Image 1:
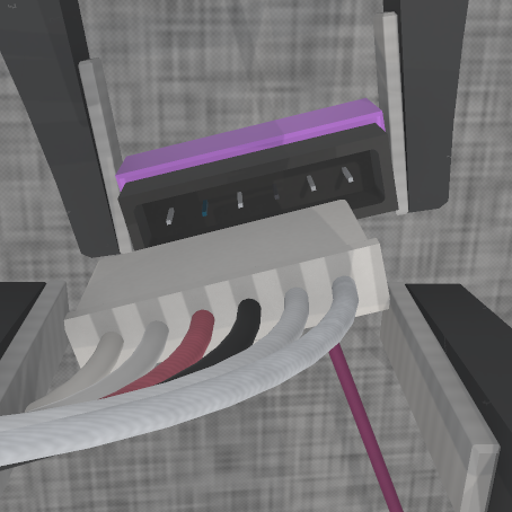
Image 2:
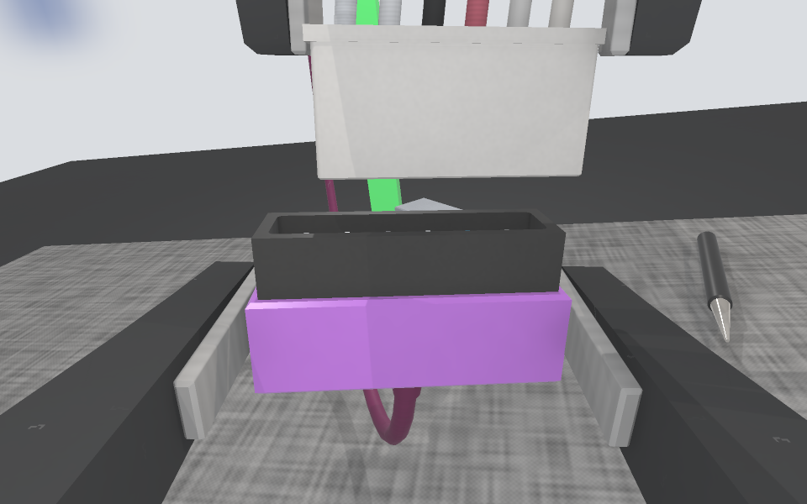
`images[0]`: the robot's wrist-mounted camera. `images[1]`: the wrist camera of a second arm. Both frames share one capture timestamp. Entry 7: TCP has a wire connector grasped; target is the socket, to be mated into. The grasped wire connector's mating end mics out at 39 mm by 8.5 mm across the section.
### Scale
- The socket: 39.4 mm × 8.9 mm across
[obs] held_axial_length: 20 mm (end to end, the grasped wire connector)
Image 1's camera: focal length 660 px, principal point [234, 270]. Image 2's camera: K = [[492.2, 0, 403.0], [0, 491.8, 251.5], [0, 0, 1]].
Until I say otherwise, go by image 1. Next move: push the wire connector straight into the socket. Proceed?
No. Move the wire connector 5.6 mm to the right and 5.7 mm toward the viewer. Then guide it straight in.
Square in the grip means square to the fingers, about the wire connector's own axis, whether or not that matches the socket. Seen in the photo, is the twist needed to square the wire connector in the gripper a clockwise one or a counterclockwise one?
It's a clockwise twist.
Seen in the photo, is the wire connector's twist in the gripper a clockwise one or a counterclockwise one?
It's a counterclockwise twist.
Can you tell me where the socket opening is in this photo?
[259, 204]
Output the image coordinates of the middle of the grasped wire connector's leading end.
[226, 254]
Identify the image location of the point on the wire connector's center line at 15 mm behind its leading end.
[226, 297]
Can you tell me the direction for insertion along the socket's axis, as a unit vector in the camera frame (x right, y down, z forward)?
[-0.01, -0.40, 0.92]
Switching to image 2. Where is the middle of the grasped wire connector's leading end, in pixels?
[448, 172]
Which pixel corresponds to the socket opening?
[408, 222]
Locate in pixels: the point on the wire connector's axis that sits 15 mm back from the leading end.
[452, 67]
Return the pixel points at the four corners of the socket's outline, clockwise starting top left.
[277, 215], [529, 211], [548, 229], [267, 234]
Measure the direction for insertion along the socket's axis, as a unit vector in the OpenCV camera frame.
[-0.01, 0.94, 0.35]
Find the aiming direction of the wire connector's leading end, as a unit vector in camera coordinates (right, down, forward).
[-0.01, 0.94, 0.35]
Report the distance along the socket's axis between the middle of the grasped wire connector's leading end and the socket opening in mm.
6.4 mm
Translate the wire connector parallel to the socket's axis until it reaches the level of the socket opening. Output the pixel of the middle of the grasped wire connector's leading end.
[446, 212]
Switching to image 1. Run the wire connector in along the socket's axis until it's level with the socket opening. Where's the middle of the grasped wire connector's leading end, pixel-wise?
[226, 239]
